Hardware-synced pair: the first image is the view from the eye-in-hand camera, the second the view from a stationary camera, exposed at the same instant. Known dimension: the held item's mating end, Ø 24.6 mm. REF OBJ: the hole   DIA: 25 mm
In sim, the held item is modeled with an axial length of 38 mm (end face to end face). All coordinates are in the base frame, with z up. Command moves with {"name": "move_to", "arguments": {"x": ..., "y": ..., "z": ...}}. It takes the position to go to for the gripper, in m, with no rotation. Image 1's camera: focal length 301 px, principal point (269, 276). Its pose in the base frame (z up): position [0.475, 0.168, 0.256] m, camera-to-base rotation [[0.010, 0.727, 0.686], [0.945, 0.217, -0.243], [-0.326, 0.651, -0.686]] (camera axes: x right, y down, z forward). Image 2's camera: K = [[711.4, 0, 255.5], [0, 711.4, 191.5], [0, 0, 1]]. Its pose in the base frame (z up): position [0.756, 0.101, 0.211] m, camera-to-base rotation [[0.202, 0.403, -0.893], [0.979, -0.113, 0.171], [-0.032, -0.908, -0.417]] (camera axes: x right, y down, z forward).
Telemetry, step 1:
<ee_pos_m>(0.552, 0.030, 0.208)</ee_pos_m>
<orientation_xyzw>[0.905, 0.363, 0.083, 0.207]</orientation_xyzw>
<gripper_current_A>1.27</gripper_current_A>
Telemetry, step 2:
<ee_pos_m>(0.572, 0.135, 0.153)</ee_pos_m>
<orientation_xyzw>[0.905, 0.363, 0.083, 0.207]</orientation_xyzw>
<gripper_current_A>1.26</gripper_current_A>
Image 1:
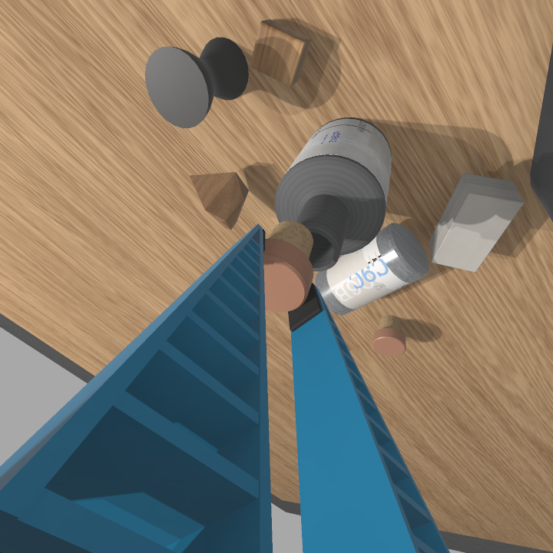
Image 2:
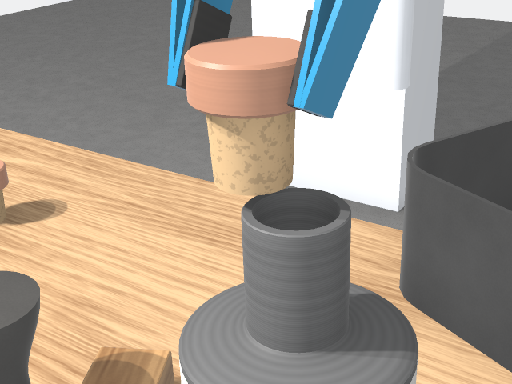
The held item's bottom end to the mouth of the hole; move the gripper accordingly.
{"name": "move_to", "arguments": {"x": 0.582, "y": 0.145, "z": 0.147}}
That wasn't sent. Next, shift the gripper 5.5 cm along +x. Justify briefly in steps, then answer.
Now at (0.572, 0.135, 0.153)
Move by (0.055, 0.000, 0.000)
x: 0.572 + 0.055 = 0.627
y: 0.135 + 0.000 = 0.135
z: 0.153 + 0.000 = 0.153
=> {"name": "move_to", "arguments": {"x": 0.627, "y": 0.135, "z": 0.153}}
